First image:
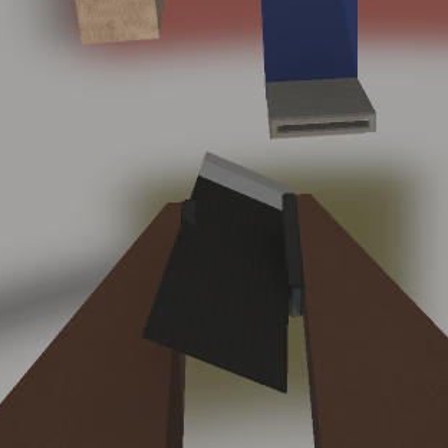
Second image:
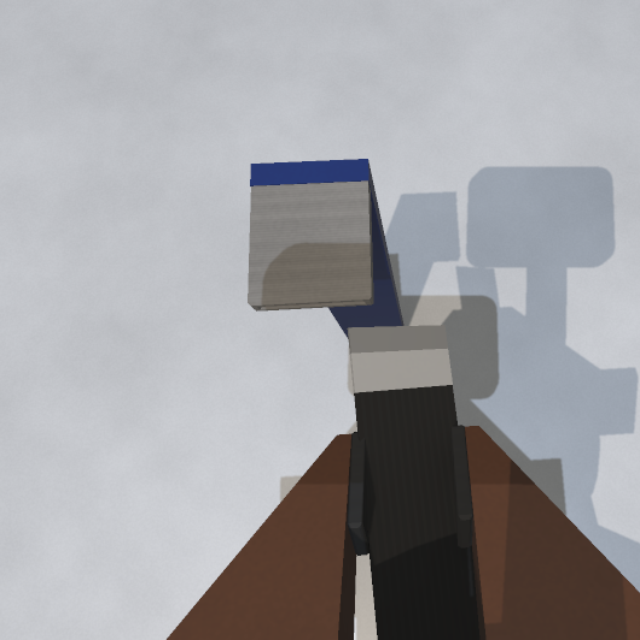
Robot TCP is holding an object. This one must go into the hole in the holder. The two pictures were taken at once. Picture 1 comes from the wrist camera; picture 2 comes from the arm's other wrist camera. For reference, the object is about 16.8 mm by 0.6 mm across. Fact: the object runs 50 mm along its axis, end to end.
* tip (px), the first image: (248,170)
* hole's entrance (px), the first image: (323,126)
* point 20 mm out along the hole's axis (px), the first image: (337,174)
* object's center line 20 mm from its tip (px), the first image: (238,225)
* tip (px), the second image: (398,326)
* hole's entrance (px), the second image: (312,305)
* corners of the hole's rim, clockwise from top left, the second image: (259,307), (363,301), (364,303), (261,309)
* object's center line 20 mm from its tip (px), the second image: (412,454)
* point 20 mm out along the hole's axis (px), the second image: (312,424)
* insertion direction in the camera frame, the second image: [-0.07, -0.96, 0.28]
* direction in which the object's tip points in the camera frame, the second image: [-0.13, -0.96, 0.24]
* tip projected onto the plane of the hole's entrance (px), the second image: (396,291)
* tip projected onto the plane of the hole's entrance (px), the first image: (248,156)

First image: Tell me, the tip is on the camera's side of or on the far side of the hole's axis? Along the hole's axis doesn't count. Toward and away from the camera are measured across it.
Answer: far side

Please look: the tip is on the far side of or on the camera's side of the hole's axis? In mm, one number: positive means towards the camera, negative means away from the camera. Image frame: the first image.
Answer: -4

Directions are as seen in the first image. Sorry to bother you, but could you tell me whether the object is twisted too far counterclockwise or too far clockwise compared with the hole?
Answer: Clockwise

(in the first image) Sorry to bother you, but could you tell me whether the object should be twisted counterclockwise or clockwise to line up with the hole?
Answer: Counterclockwise

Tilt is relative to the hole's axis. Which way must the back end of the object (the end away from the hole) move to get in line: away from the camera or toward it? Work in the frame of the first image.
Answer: Away from the camera

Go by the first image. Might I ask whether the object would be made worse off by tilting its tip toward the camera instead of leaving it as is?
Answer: No

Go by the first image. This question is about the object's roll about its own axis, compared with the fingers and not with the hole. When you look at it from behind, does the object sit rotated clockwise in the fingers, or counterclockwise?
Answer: clockwise

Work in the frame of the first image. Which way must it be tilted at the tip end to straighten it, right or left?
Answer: left

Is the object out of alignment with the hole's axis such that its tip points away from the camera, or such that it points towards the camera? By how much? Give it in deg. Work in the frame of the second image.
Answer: 1.9 deg towards
